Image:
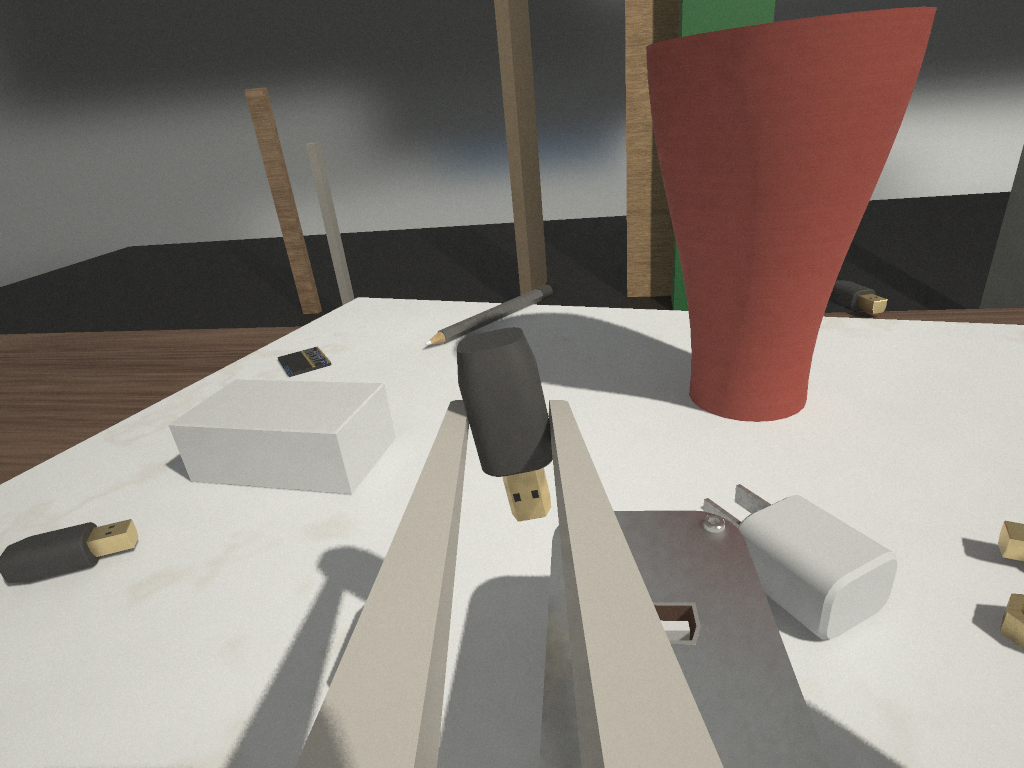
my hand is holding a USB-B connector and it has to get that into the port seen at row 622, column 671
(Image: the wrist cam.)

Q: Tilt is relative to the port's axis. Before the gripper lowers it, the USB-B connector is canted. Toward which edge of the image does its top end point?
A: Left

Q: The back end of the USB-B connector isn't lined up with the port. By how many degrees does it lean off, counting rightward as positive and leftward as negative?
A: -7°

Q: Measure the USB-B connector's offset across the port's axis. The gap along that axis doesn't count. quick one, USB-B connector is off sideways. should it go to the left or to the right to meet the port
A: to the right

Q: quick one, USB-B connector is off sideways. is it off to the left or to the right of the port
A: to the left

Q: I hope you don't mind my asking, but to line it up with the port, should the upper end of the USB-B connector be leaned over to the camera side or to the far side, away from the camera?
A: Camera side

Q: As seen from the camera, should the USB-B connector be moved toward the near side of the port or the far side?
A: near

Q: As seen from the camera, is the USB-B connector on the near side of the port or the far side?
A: far

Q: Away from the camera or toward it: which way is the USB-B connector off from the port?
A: away

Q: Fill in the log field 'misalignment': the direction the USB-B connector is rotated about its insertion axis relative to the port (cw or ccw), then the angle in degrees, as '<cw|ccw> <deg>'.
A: ccw 6
